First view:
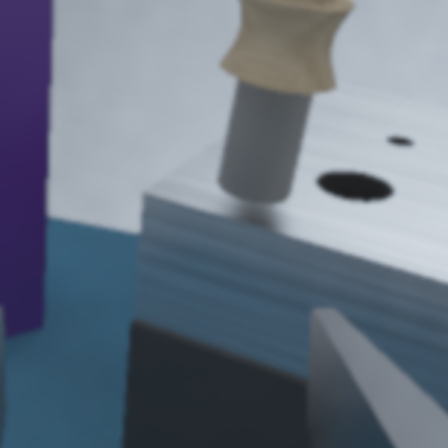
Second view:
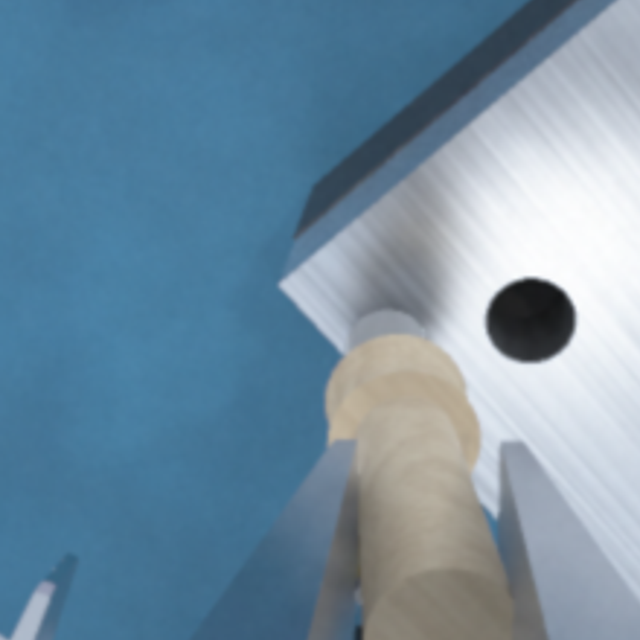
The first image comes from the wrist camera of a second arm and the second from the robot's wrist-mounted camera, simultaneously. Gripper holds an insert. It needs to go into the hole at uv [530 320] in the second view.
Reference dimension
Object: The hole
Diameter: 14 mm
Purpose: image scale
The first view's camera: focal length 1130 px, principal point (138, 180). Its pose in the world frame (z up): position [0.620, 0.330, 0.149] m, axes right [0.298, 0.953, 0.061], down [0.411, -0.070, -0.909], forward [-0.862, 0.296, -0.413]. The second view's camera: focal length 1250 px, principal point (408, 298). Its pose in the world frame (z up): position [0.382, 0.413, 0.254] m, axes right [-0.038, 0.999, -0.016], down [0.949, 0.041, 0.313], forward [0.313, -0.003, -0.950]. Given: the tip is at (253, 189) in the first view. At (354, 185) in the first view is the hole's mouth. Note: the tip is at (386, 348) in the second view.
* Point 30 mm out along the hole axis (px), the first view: (378, 34)
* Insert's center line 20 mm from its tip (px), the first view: (275, 84)
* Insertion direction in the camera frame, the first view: [-0.06, 0.91, 0.41]
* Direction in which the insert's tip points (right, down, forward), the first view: [-0.15, 0.91, 0.38]
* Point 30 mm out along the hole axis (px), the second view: (547, 392)
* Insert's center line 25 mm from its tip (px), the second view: (398, 409)
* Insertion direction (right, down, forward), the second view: [0.02, -0.31, 0.95]
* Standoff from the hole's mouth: 3 mm
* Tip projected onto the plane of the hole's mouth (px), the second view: (387, 341)
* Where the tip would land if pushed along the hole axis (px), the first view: (251, 205)
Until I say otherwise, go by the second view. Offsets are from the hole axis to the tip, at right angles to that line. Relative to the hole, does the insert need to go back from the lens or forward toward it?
Forward toward the lens, 2 mm.
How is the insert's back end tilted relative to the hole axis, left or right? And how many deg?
6 deg right
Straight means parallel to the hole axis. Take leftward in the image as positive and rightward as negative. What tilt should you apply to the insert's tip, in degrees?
-6°
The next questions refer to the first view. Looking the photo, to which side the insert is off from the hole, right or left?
Left
